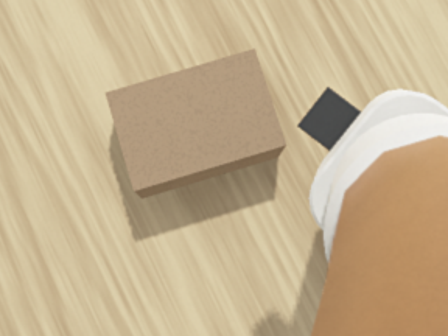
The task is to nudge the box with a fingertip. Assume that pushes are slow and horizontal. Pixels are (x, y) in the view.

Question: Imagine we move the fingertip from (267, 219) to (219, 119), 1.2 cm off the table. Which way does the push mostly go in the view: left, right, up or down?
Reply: up

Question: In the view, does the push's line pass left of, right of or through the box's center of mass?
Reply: Right of it

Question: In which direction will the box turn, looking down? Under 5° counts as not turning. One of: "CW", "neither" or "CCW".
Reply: CCW
